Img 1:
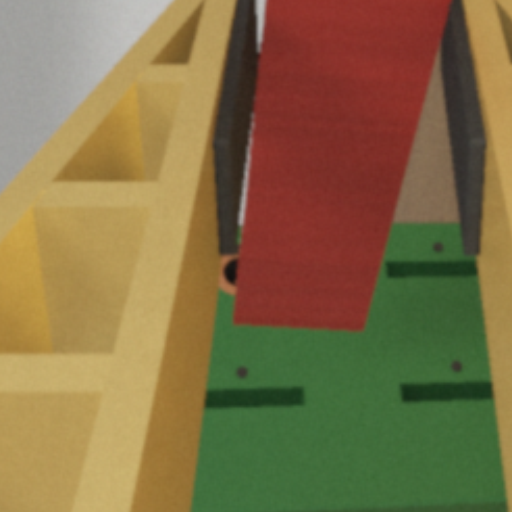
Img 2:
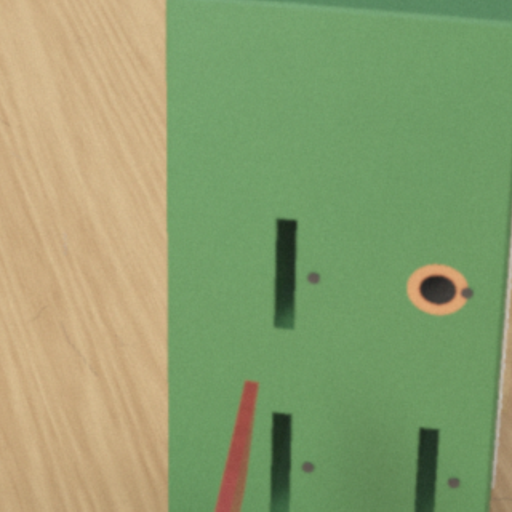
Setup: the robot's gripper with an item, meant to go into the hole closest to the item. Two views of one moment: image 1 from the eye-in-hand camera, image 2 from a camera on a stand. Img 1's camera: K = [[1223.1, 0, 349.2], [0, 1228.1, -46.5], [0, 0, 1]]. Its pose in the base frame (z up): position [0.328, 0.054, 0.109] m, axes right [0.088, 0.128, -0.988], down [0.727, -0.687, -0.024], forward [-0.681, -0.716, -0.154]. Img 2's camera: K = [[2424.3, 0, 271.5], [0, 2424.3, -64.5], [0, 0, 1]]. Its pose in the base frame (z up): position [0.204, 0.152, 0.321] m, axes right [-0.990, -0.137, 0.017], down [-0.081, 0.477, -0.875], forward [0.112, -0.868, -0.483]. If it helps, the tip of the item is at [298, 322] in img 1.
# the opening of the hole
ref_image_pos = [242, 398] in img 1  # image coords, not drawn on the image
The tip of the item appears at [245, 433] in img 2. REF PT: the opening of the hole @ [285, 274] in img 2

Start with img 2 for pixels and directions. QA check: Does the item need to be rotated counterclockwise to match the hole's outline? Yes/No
Yes

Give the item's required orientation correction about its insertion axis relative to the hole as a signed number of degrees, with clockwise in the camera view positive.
-5°

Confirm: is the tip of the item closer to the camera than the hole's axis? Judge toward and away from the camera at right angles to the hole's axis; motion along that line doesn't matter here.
no

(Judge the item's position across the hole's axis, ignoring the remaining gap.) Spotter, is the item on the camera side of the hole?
No

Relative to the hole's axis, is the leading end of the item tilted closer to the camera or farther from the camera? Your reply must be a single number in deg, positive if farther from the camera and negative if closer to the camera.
1
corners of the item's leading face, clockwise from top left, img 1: [233, 312], [363, 319], [363, 332], [232, 325]
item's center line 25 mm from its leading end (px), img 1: [314, 236]
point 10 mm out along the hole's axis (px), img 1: [246, 371]
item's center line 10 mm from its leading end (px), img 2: [235, 479]
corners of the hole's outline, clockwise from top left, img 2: [276, 217], [297, 219], [294, 330], [273, 328]
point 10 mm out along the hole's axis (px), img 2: [276, 314]
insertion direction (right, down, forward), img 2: [0.14, -0.48, 0.87]
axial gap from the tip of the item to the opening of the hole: 30.2 mm
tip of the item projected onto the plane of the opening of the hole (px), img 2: [273, 307]
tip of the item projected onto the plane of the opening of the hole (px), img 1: [280, 406]
